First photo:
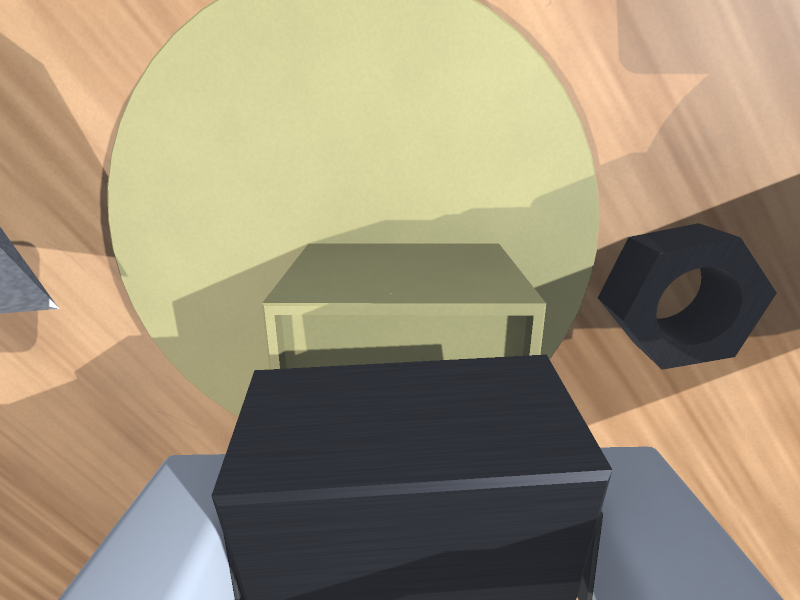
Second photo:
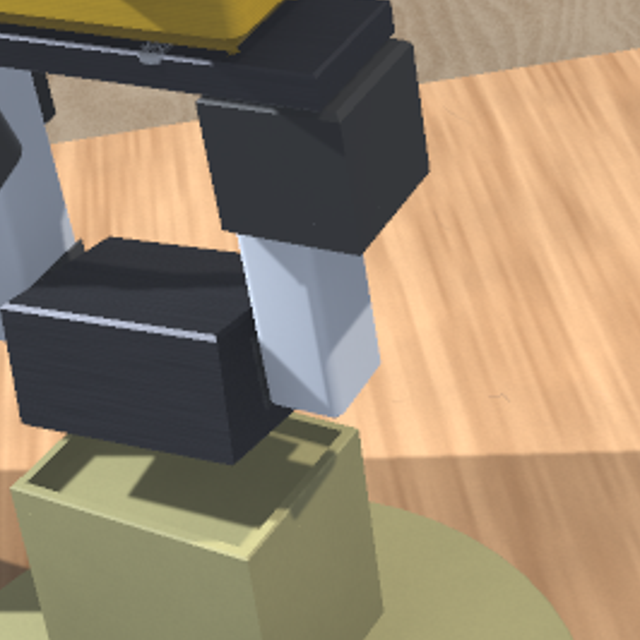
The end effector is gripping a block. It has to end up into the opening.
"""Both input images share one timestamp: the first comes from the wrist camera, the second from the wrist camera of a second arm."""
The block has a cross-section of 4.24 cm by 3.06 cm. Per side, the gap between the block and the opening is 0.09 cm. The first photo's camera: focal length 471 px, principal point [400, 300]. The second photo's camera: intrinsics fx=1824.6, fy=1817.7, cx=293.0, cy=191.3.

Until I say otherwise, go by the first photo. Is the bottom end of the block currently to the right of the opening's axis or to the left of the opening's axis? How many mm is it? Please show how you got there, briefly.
Leading end at [403, 436], opening at [403, 397]
Gap along the axis ≈ 10.7 mm
Pushed straight in, it lands at [403, 399]
Its miss has a component of 0.1 px to the right
Scale that way ≈ 5.46 px/mm
Offset = 0.1 / 5.46 = 0.0 mm
Answer: 0.0 mm
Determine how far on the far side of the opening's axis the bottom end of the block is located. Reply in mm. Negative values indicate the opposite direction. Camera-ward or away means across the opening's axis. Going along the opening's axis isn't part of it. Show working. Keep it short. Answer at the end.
The first photo: leading end at [403, 436], opening at [403, 397]
The second photo: leading end at [176, 404], opening at [184, 456]
Let g be the gap along the axis, d the offset away from the first photo's camera, and s the offset to the right in the first photo
s ≈ 0.0 mm
In the first photo it looks 6.2 mm out along the axis: 0.54 g + 0.84 d = 6.2
In the second photo it looks 8.8 mm out along the axis: 0.8 g + 0.46 d + 0.39 s = 8.8
Solving: g = 10.7 mm, d = 0.5 mm
Answer: 0.5
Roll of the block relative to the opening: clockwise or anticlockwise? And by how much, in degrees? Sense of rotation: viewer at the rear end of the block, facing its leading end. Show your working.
Across its leading end, its midline runs from [276, 444] to [528, 428]
Matched to the opening, that would run from [275, 441] to [528, 431]
So it's rolled about 1° anticlockwise
Answer: 1° anticlockwise
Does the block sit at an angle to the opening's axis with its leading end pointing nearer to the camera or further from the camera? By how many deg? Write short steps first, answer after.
If it were straight, the block would be seen about 37° from end-on
It's seen about 45° from end-on
Its rear end leans 45 - 37 = 8° further from the camera, so its leading end points nearer to the camera
Answer: 8° nearer
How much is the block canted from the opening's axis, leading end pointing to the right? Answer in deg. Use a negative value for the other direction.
-4
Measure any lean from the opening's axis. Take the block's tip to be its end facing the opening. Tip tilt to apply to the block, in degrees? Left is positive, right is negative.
-4°
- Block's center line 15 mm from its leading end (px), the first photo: [411, 518]
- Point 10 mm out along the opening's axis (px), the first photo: [403, 430]
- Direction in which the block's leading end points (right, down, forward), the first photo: [-0.06, -0.48, 0.87]
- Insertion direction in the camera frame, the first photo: [0.01, -0.35, 0.94]
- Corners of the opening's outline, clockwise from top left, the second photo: [25, 482], [133, 377], [342, 431], [243, 548]
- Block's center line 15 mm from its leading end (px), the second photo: [164, 324]
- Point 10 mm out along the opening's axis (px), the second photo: [175, 409]
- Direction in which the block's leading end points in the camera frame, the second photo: [0.11, 0.93, 0.35]
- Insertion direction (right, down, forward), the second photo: [0.13, 0.86, 0.49]
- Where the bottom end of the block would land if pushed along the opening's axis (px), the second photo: [186, 454]
